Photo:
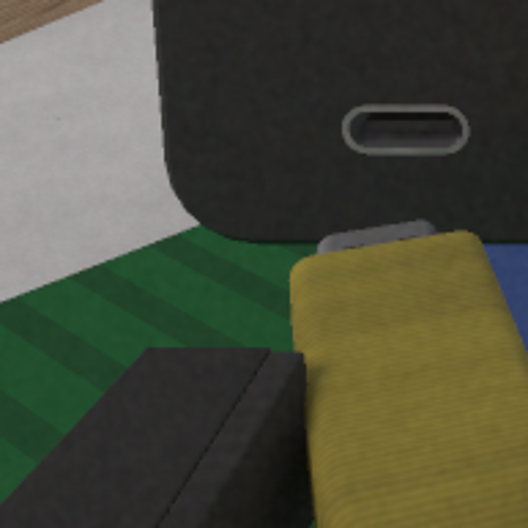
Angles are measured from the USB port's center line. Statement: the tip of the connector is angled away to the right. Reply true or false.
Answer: false
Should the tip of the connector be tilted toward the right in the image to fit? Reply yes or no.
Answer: yes
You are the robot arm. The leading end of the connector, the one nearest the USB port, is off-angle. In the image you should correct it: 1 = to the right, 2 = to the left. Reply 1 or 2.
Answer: 1
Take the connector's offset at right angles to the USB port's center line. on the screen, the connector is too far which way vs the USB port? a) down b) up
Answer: a
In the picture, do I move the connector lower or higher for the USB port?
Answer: Move it higher in the picture.
